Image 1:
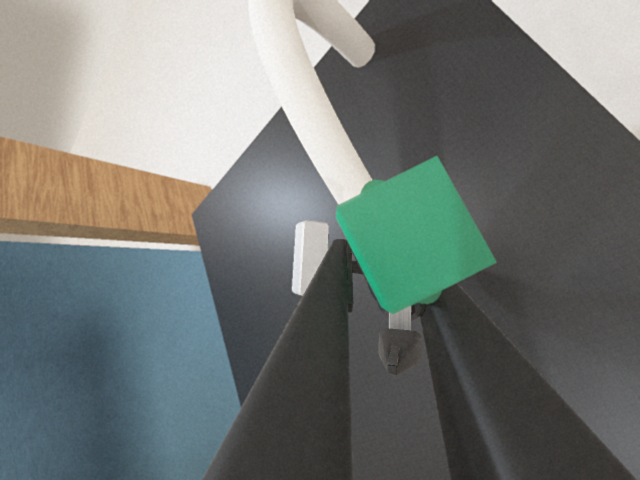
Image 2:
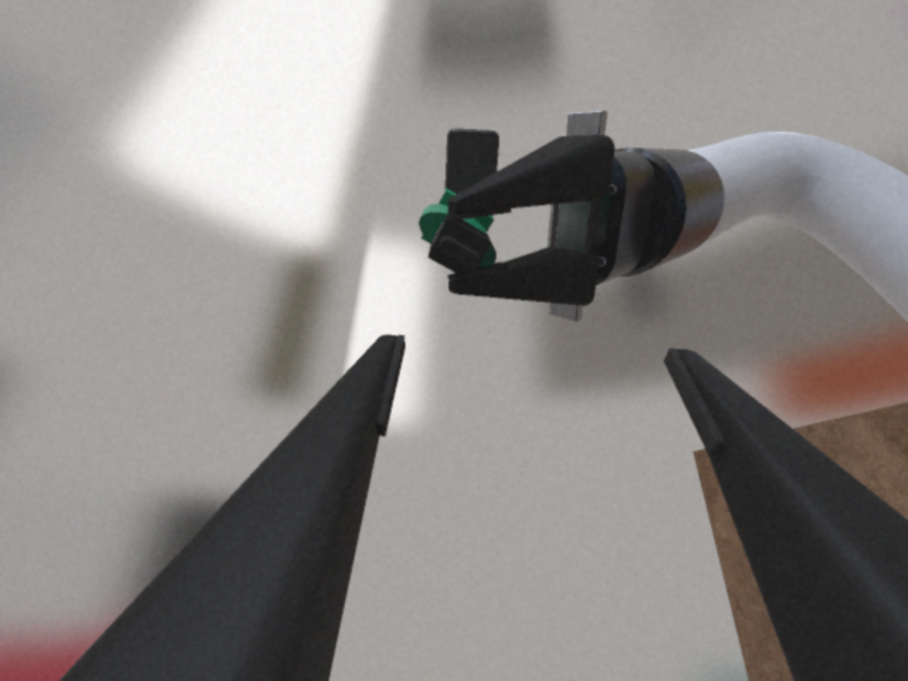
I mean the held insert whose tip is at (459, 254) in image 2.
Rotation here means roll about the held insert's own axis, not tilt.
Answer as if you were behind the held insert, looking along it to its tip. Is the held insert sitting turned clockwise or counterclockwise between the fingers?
counterclockwise
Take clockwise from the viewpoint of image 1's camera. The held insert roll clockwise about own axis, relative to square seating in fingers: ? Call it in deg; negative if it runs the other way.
-29
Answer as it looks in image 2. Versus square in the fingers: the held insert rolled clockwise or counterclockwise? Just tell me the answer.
clockwise
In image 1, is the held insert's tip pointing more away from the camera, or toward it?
away
